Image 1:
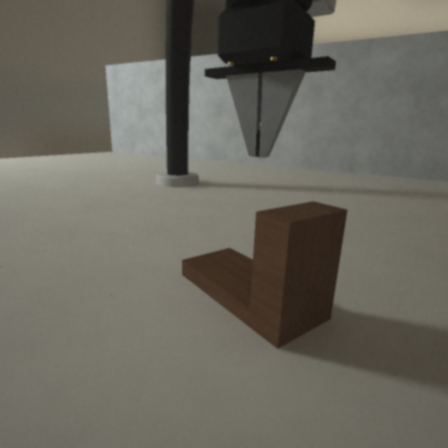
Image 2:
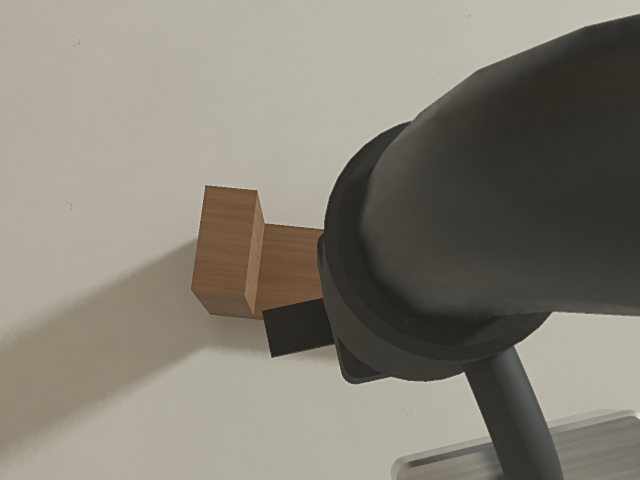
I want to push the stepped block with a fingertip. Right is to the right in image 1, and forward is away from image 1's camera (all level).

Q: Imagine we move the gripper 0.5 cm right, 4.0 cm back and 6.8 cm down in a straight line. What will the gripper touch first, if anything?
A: Nothing
